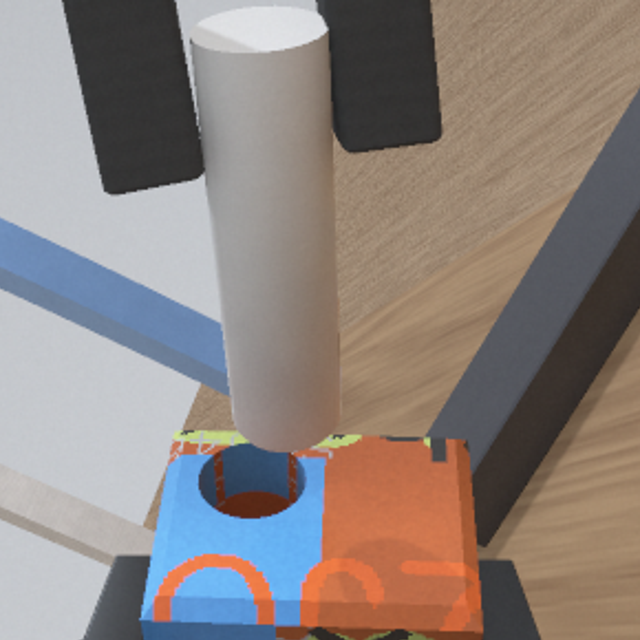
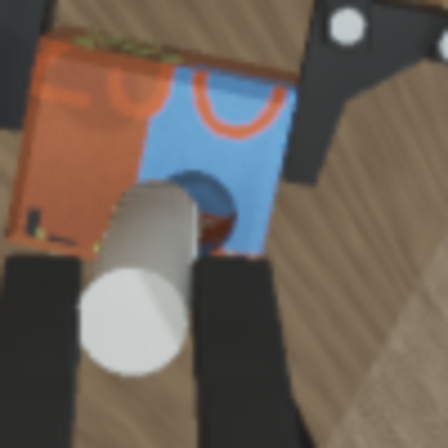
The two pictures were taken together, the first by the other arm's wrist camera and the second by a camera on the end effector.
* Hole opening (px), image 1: (252, 479)
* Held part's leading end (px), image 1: (287, 419)
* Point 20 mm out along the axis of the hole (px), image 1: (245, 341)
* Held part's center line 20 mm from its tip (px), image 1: (276, 264)
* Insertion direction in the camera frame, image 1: [-0.02, 0.63, 0.78]
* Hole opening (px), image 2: (191, 214)
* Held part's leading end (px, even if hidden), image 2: (155, 220)
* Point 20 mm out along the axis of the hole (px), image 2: (179, 248)
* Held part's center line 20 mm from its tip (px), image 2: (146, 260)
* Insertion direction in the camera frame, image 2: [0.13, -0.24, 0.96]
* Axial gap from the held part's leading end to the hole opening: 9.6 mm
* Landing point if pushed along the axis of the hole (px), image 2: (162, 205)
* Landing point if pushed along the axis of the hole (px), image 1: (288, 482)
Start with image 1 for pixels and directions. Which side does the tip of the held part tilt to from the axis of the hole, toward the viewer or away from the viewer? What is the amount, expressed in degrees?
1 degree toward
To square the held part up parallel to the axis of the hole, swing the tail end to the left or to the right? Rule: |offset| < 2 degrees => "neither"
Right
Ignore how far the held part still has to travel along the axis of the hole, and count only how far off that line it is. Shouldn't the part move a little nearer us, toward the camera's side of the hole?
No
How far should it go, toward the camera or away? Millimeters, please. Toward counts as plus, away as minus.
-0.7 mm
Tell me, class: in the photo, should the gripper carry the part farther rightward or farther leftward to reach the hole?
It should carry it farther leftward.
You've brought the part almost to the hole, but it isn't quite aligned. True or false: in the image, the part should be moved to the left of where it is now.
True
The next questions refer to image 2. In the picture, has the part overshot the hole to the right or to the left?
It has overshot to the left.
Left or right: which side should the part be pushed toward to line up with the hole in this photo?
right
